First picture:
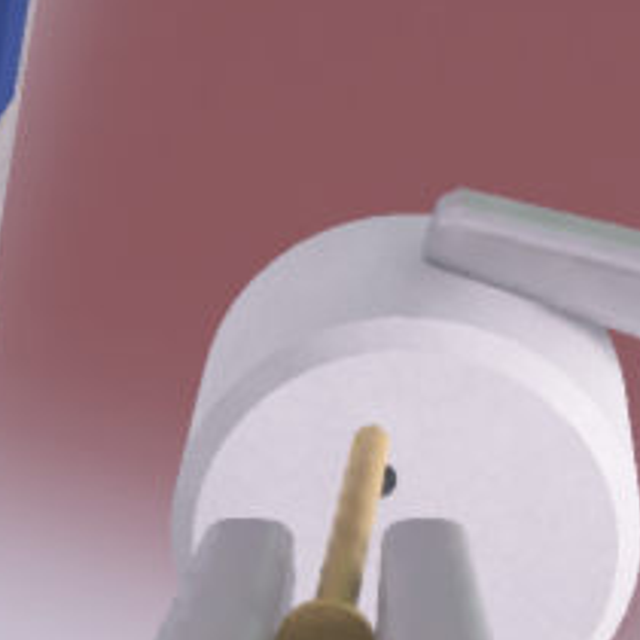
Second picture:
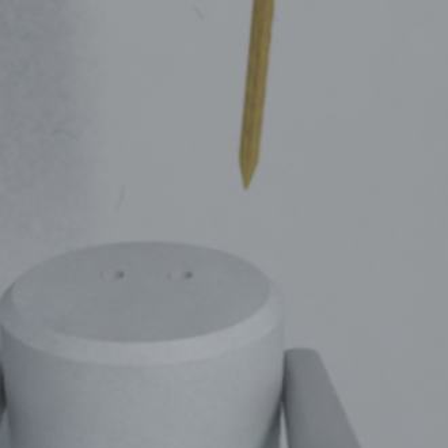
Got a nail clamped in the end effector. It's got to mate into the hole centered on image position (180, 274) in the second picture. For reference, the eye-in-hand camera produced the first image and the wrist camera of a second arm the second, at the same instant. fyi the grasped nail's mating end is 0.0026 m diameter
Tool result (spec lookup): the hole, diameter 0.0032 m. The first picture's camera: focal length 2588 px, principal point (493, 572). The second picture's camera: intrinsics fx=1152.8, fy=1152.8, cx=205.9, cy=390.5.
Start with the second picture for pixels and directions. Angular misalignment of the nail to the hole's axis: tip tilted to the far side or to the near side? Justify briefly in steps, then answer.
If it were straight, the nail would be seen about 72° from end-on
It's seen about 76° from end-on
Its tail end leans 76 - 72 = 4° to the far side, so its tip points to the near side
So: Near side

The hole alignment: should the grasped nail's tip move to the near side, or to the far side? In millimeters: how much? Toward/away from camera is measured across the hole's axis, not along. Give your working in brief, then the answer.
The second picture: tip at (245, 189), hole at (180, 274)
The first picture: tip at (374, 426), hole at (376, 479)
Let g be the gap along the axis, d the offset away from the second picture's camera, and s the offset to the right in the second picture
s ≈ 8.6 mm
In the second picture it looks 10.9 mm out along the axis: 0.93 g + 0.38 d - 0.01 s = 10.9
In the first picture it looks -0.4 mm across the axis (right is positive): -0.96 d + 0.27 s = -0.4
Solving: g = 10.7 mm, d = 2.8 mm
So: Near side, 2.8 mm
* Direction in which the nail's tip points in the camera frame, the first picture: [0.02, -0.35, 0.93]
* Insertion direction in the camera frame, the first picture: [-0.01, -0.44, 0.90]
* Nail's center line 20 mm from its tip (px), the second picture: (261, 30)
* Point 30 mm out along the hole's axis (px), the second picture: (177, 42)
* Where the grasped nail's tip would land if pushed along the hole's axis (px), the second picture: (244, 267)
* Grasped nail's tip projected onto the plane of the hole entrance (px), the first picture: (379, 370)
